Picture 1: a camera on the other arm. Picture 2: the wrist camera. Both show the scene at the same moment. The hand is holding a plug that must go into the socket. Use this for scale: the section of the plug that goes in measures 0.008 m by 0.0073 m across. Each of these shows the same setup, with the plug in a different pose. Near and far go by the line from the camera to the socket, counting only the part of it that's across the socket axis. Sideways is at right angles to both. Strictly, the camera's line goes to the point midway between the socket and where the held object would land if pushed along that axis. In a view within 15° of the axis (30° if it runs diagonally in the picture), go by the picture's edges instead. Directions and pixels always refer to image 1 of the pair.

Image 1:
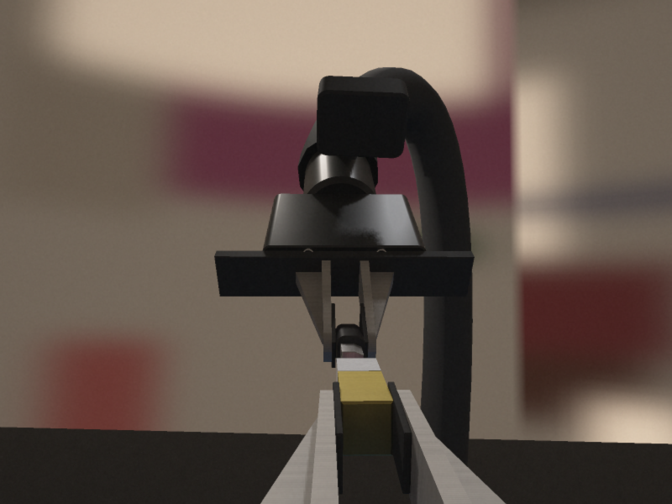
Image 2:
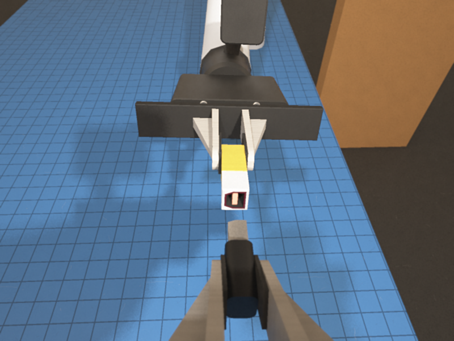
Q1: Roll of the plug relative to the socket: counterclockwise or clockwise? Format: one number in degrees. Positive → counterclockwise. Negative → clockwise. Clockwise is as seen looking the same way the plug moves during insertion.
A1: 0
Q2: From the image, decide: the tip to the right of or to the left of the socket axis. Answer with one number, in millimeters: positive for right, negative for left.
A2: 0.0
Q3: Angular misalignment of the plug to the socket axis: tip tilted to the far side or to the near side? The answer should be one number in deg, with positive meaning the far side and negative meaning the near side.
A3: 0

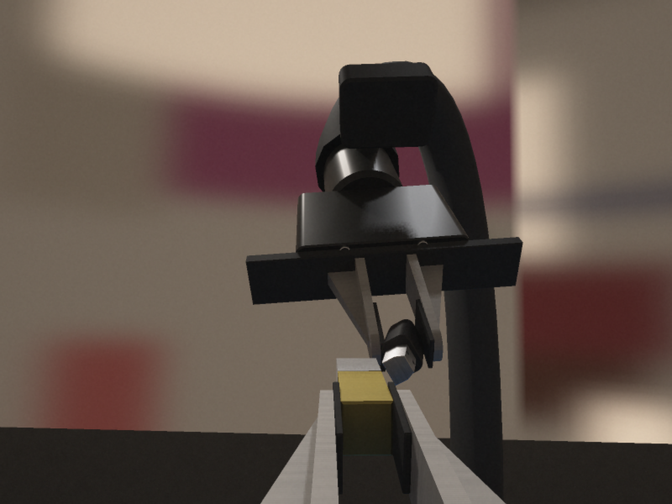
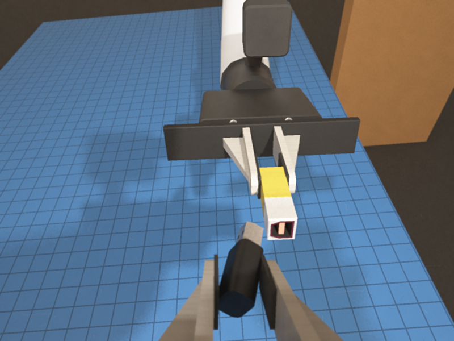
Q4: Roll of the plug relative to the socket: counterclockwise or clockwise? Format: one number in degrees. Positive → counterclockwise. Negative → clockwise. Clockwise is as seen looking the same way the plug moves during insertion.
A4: -31
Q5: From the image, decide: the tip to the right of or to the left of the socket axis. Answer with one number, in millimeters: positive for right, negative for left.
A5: 13.0

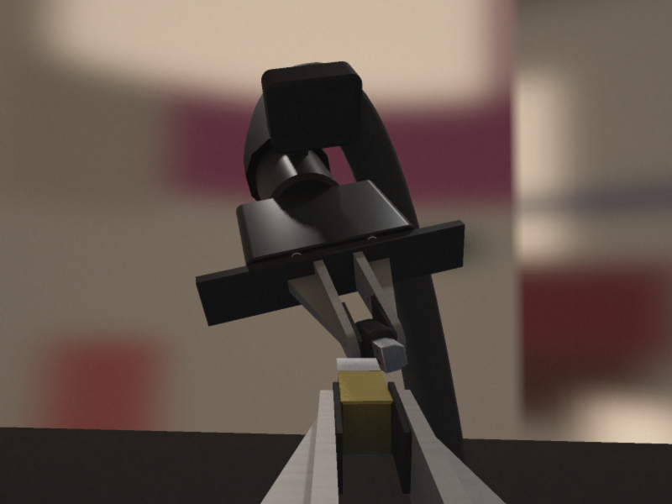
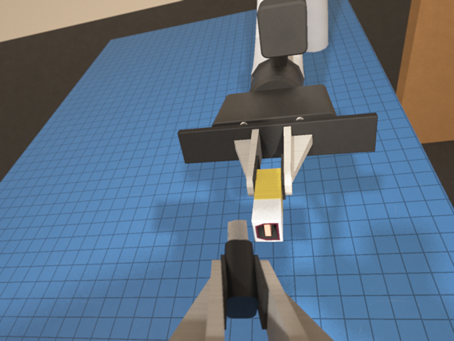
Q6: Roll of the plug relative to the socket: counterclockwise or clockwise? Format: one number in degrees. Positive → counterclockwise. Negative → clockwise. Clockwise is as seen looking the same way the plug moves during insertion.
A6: -12
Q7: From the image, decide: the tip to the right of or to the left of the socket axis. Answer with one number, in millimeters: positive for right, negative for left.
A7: 13.1

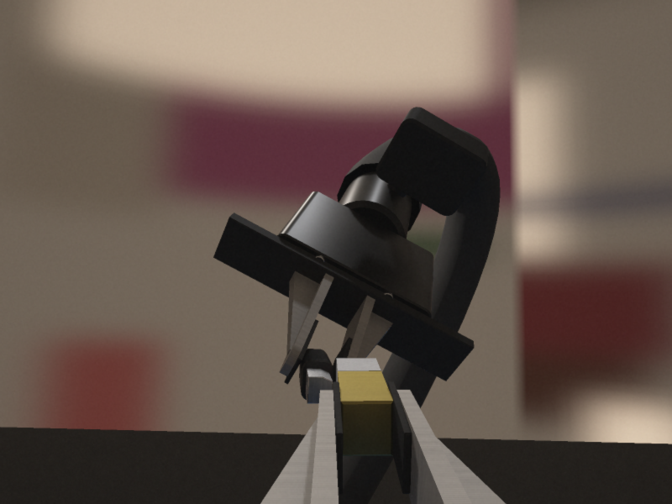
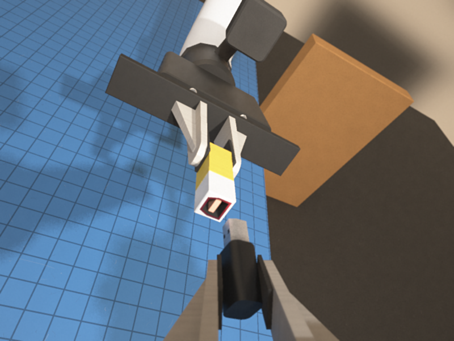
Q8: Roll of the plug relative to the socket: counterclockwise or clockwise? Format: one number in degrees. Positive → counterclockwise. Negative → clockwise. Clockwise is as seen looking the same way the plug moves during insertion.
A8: 3
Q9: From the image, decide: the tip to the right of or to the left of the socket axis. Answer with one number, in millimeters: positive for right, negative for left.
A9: -11.0
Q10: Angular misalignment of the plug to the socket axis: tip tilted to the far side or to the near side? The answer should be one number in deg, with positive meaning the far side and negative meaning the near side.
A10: -4
